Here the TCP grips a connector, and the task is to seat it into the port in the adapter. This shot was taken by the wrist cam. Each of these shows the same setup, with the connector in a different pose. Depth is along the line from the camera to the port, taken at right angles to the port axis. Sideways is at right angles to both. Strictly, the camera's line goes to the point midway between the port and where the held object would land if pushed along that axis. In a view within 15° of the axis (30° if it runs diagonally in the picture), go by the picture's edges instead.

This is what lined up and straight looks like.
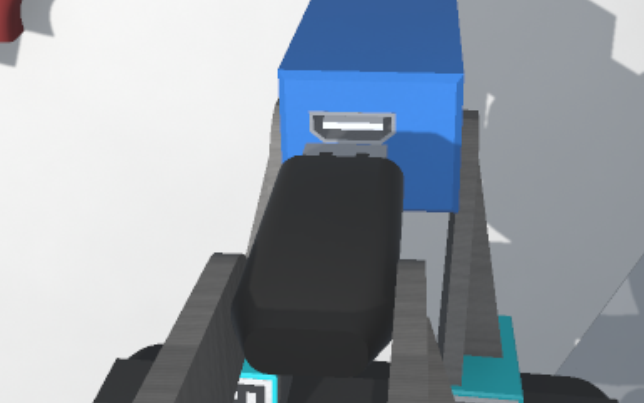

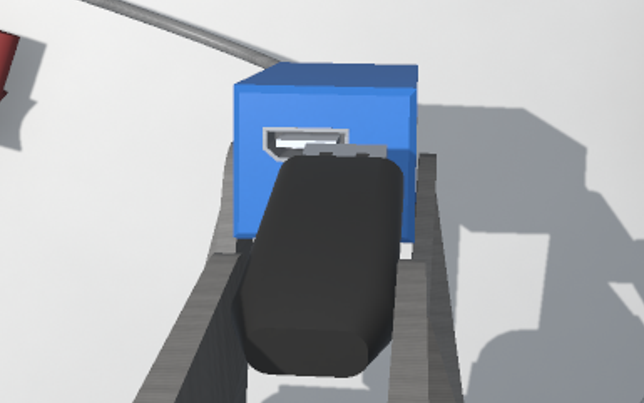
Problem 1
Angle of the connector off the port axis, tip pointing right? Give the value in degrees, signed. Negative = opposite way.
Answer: 0.7
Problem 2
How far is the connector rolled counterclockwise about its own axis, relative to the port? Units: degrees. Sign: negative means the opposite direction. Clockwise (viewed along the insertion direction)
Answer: 0.0
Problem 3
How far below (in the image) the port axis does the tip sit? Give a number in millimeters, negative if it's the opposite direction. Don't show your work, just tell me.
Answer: 0.2
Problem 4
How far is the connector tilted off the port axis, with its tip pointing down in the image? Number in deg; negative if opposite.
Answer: -16.4
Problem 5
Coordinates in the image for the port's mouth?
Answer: (305, 145)
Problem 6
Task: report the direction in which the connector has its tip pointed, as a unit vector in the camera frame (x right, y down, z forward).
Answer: [0.06, -0.36, 0.93]

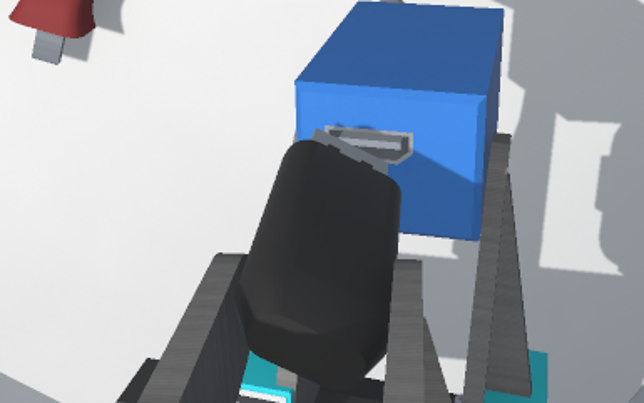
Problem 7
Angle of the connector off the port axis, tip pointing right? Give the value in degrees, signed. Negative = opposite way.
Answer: -7.4
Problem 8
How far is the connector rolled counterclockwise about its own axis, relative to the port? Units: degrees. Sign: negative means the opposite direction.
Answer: -27.8
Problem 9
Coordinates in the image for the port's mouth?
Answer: (368, 145)
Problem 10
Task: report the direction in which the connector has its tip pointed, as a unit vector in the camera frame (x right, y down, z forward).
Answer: [0.06, -0.36, 0.93]

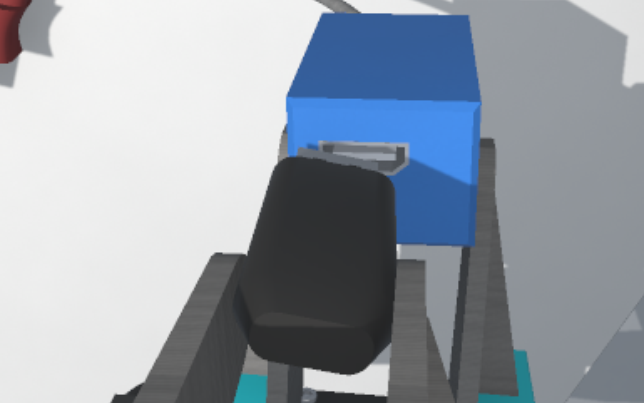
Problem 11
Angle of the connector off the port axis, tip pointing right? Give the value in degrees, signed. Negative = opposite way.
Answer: -2.3
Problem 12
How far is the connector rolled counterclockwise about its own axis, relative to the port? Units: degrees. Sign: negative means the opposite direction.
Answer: -11.7
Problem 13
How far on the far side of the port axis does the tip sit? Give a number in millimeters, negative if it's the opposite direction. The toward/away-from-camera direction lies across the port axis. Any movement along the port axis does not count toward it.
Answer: 1.1
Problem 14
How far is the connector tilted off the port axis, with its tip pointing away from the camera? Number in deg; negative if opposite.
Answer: 3.2
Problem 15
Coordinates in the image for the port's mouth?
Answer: (363, 158)
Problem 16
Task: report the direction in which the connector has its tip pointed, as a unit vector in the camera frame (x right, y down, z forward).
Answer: [0.01, -0.30, 0.96]

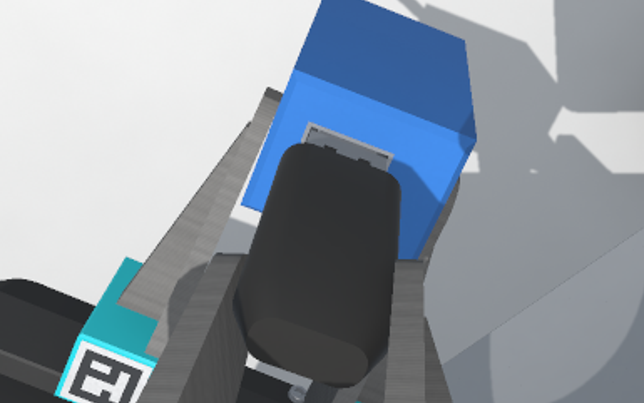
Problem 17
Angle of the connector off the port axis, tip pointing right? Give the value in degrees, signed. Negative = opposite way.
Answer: -0.3
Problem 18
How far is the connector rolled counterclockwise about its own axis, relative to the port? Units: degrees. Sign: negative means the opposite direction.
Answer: 0.0
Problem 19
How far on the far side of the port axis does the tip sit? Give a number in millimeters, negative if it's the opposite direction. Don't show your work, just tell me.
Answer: -0.2
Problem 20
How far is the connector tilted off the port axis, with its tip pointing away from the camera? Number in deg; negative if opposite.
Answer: 0.0
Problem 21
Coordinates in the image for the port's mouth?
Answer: (345, 153)
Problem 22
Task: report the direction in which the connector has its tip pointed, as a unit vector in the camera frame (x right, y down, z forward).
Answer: [0.05, -0.36, 0.93]

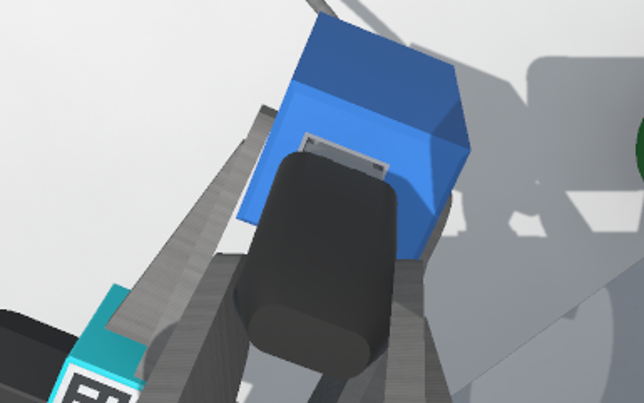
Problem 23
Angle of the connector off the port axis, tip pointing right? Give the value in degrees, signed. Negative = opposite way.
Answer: 0.1
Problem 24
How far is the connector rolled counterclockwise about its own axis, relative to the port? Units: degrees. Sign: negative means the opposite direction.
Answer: 0.0
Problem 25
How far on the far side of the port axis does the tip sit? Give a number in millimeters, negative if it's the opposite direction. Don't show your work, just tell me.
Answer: 0.0
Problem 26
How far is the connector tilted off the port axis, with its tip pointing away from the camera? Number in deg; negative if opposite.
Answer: -0.1
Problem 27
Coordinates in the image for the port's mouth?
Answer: (341, 163)
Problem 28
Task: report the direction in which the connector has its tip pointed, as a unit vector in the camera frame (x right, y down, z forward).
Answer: [0.03, -0.29, 0.96]

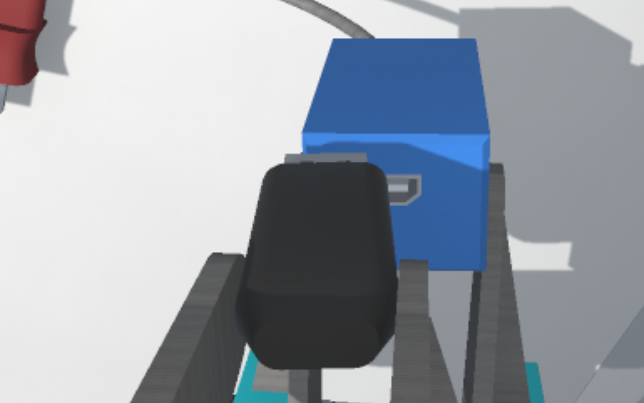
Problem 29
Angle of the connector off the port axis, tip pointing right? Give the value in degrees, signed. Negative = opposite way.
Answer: -4.8
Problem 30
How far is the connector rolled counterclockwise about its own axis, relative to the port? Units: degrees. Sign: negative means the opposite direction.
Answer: -1.1
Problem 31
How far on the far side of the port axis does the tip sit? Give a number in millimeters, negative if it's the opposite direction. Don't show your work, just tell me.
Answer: -6.3
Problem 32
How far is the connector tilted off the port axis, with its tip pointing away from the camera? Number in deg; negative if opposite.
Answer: 4.3
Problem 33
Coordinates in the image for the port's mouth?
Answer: (377, 189)
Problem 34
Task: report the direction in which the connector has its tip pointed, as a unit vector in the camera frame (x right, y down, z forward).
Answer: [-0.04, -0.30, 0.95]

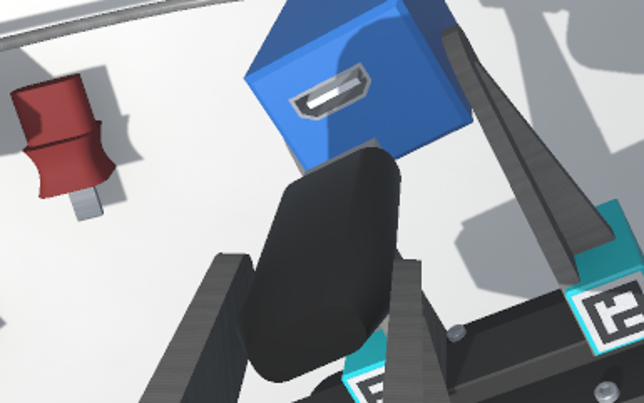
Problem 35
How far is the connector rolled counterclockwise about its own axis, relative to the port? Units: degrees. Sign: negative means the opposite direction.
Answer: -1.2
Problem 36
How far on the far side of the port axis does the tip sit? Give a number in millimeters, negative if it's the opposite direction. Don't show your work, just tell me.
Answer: 5.4
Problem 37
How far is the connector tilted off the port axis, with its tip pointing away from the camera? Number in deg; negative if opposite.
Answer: 3.2
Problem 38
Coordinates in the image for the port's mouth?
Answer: (332, 95)
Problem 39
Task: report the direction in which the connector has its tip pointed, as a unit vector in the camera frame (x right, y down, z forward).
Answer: [0.06, -0.30, 0.95]
